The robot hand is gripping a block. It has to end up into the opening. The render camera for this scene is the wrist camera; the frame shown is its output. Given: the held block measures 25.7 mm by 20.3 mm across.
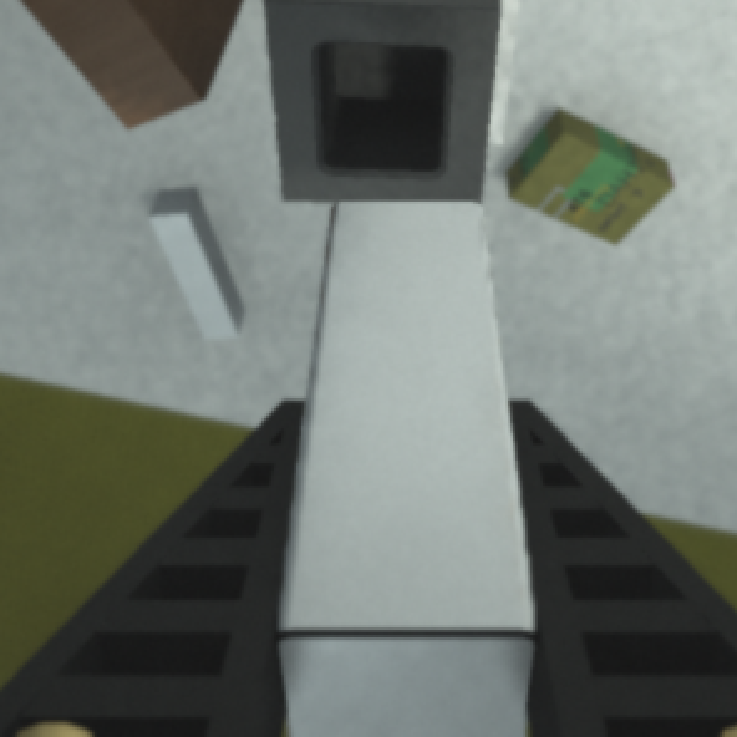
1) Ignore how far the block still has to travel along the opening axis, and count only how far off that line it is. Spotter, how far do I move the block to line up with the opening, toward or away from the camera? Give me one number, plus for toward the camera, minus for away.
+1.2 mm

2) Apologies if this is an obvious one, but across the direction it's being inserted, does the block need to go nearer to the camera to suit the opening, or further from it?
nearer

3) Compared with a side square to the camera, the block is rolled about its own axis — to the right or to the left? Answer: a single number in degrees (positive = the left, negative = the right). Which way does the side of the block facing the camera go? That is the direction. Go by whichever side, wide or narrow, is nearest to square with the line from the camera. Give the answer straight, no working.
0

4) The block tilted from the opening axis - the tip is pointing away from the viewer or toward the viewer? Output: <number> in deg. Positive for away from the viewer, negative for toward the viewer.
7

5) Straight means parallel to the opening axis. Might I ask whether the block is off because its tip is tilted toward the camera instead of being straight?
No

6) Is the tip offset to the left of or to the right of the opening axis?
right

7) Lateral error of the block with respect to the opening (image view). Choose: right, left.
Right

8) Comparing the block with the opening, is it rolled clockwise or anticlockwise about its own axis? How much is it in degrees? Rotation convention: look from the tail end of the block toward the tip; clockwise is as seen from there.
anticlockwise, 1°

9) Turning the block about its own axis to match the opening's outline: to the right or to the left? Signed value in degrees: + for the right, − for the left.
1

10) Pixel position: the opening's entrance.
[382, 114]

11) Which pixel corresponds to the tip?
[406, 274]

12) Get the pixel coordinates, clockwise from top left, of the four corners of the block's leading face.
[333, 203], [479, 203], [471, 339], [341, 339]

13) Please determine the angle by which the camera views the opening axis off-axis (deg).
37°

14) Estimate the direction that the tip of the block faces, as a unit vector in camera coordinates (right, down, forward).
[0.00, -0.52, 0.85]

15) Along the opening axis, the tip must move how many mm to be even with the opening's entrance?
35.7 mm

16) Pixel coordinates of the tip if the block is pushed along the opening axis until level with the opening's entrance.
[413, 122]

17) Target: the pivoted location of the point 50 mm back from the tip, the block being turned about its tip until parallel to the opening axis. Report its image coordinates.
[388, 668]
